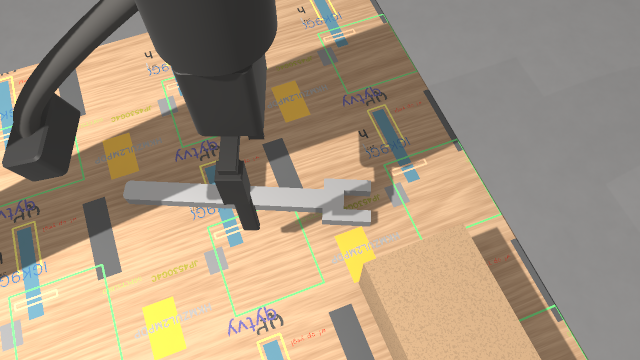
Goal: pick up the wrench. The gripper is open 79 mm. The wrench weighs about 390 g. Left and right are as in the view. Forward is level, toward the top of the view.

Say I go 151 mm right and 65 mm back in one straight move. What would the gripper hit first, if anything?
The box
